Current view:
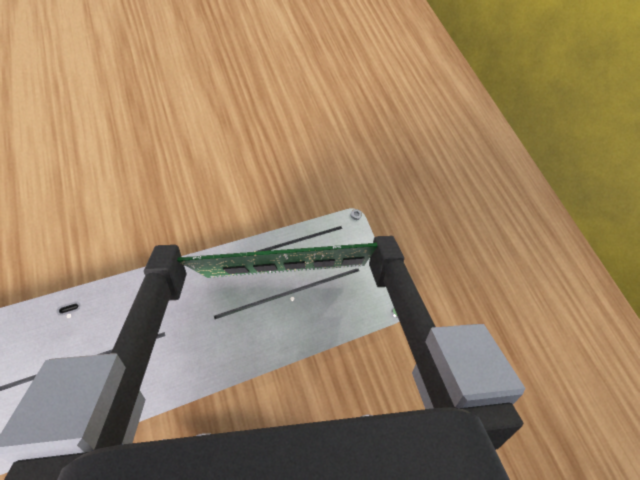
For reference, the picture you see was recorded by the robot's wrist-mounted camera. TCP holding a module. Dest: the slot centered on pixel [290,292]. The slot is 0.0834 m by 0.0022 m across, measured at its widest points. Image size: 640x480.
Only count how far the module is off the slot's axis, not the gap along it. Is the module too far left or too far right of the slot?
left

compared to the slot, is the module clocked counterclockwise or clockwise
clockwise

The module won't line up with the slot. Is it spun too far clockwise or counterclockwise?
It's spun 15° too far clockwise.

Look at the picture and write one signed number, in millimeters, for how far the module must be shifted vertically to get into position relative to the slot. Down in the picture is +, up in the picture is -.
+9.5 mm

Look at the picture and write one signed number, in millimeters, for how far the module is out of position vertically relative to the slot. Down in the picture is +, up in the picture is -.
-9.5 mm

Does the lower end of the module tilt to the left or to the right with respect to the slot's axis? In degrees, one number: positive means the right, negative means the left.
5

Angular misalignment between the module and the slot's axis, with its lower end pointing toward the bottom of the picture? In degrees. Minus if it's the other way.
-3

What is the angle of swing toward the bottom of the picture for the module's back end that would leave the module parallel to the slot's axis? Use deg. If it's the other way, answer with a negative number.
-3
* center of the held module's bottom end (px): (286, 270)
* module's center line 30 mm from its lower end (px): (280, 256)
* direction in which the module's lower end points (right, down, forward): [-0.01, 0.30, 0.95]

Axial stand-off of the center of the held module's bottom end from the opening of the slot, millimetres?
Can't tell exactly from nearly end-on: probably 0 to 18 mm. A look from the side would settle it.
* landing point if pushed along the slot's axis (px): (286, 275)
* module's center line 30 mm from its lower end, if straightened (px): (286, 253)
